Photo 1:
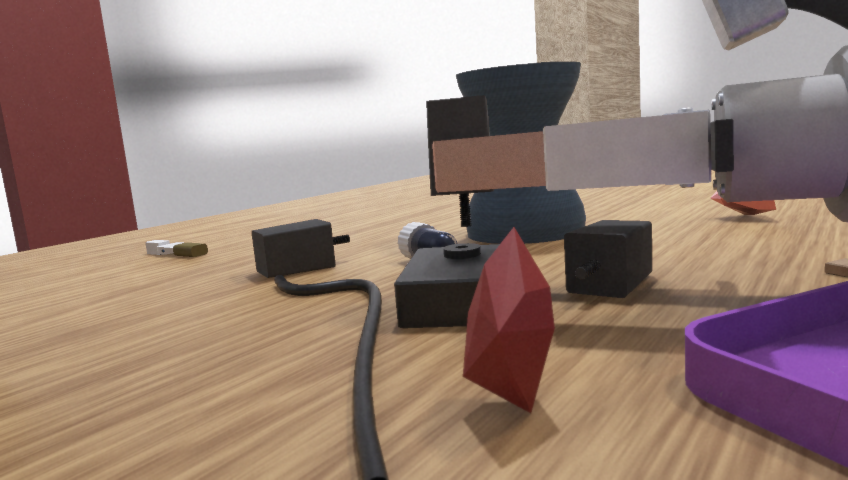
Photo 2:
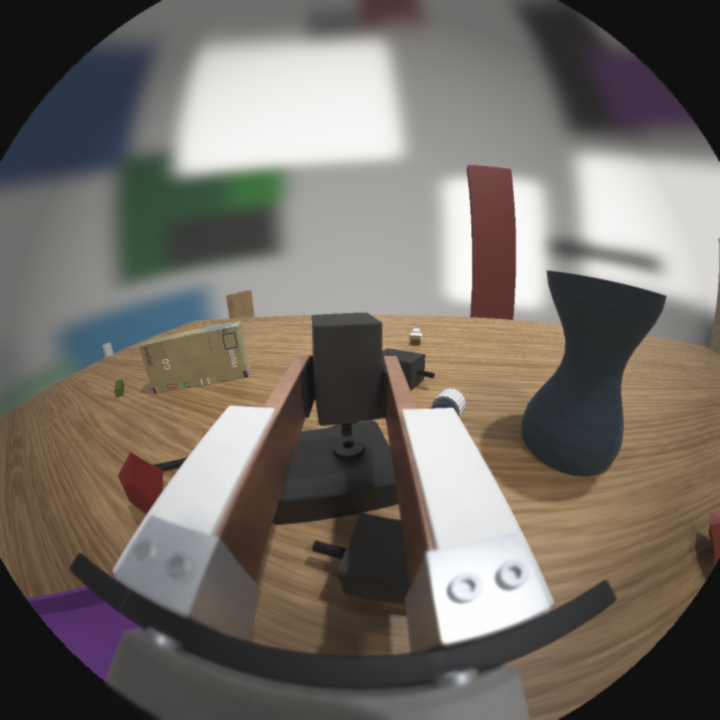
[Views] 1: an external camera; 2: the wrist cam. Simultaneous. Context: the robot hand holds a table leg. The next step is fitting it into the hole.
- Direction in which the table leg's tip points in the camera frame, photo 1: [0.08, 0.99, 0.13]
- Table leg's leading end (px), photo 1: (466, 226)
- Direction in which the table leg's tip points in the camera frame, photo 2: [0.00, 0.94, 0.35]
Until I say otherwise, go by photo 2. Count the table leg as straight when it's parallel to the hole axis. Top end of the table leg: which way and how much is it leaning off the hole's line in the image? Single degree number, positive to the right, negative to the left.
3°
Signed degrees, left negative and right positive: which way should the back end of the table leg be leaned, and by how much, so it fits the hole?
-3°
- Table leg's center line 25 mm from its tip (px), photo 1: (462, 177)
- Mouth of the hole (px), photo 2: (348, 444)
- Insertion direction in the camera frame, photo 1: [0.08, 0.98, 0.18]
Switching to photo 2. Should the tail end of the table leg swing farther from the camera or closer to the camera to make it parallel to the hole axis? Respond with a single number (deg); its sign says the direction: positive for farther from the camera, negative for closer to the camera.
-1
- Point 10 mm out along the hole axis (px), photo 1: (460, 227)
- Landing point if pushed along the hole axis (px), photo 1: (467, 246)
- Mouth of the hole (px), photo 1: (461, 246)
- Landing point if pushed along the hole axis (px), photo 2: (348, 448)
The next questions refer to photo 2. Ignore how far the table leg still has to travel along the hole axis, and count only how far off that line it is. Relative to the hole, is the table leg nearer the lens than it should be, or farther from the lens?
Nearer
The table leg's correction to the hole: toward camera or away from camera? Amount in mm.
Away from camera, 3.1 mm.
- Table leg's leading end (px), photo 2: (346, 433)
